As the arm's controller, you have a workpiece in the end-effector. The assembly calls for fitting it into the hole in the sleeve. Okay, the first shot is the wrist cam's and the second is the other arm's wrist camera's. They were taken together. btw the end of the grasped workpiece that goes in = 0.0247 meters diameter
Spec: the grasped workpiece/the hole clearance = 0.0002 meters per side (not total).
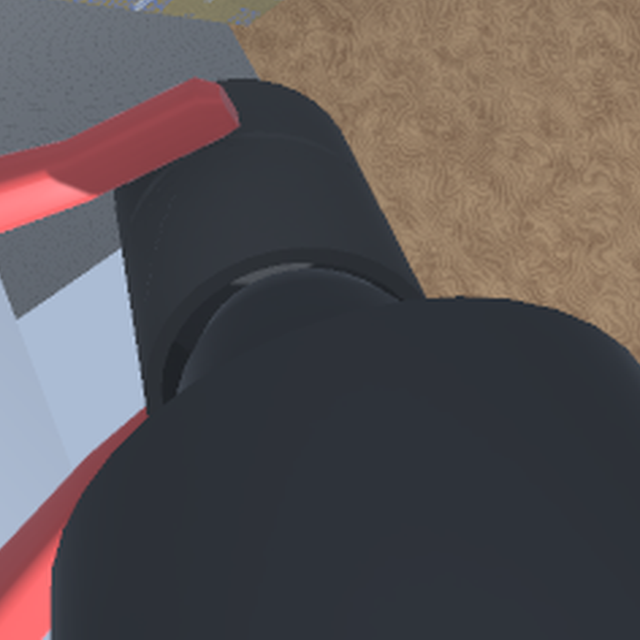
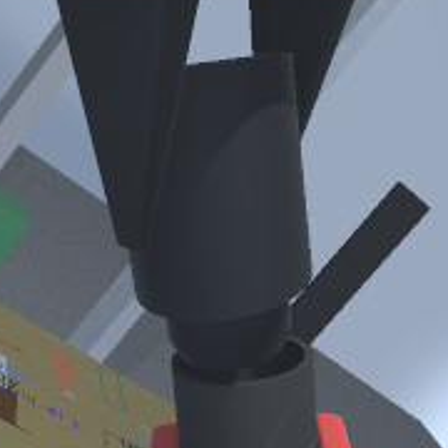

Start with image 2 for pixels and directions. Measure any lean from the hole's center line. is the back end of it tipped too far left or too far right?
left
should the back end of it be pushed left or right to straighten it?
right
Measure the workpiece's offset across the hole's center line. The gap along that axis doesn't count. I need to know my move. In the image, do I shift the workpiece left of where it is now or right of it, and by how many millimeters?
Right of it, 1.8 mm
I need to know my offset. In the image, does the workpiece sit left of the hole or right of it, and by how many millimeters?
Left of it, 1.8 mm
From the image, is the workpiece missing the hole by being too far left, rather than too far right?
Yes
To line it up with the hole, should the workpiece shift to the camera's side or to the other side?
the camera's side
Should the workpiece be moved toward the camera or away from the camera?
toward the camera
